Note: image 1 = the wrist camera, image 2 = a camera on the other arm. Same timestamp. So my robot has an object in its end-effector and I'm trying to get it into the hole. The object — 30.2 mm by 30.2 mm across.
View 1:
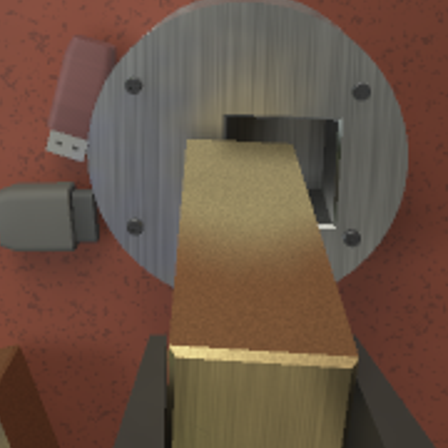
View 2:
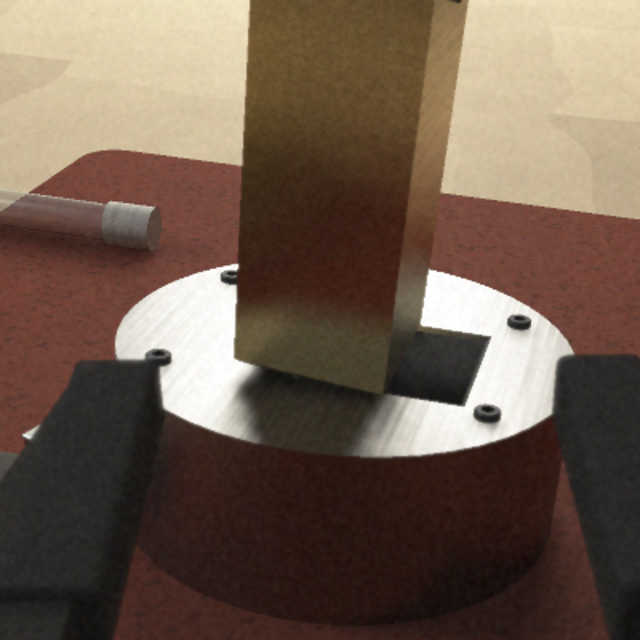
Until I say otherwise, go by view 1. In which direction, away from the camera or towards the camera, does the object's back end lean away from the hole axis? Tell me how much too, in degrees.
5° away
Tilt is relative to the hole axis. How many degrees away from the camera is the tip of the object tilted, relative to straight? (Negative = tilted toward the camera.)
-5°
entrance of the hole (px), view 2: (395, 356)
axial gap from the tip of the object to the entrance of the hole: 2.2 mm
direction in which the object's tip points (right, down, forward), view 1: [0.05, -0.29, 0.96]
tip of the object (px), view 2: (330, 344)
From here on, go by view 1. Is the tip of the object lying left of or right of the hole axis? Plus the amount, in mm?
13.0 mm left
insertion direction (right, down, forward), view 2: [-0.06, 0.86, 0.51]
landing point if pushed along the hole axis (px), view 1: (236, 184)
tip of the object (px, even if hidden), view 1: (236, 187)
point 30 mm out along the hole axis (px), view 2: (408, 213)
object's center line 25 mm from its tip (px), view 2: (341, 231)
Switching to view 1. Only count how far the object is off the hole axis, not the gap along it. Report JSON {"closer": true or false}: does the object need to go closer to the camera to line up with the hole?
{"closer": true}
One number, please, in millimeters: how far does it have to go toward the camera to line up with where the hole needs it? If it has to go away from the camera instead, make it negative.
+3.4 mm
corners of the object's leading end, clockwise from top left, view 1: (191, 141), (287, 146), (279, 231), (187, 226)
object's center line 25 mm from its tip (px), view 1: (240, 231)
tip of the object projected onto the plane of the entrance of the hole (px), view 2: (329, 354)
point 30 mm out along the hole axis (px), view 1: (286, 214)
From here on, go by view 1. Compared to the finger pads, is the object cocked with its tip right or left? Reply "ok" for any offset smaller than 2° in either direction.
right
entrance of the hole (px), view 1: (280, 172)
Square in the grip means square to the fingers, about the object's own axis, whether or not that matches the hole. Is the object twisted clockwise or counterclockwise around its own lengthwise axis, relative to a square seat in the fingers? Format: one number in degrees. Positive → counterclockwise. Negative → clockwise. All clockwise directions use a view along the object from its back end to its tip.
-2
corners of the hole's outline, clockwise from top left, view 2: (338, 313), (486, 337), (460, 404), (297, 376)
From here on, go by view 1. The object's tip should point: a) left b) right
b
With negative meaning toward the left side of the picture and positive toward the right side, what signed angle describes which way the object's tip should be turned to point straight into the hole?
+3°
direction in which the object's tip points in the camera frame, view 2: [-0.10, 0.80, 0.60]
